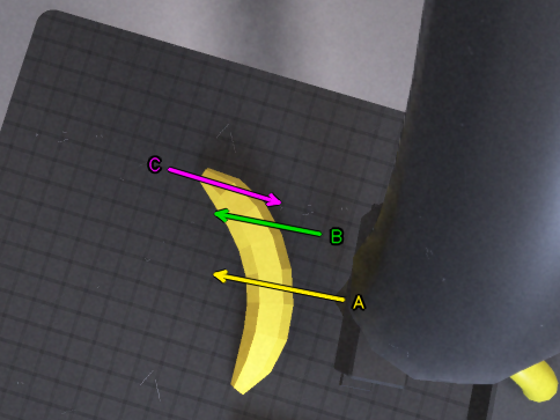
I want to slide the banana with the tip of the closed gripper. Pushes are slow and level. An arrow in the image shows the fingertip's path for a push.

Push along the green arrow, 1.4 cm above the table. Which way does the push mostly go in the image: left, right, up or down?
left

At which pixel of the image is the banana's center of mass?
(257, 274)

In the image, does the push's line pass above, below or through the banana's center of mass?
Above it

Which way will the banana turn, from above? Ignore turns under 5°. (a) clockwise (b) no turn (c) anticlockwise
c
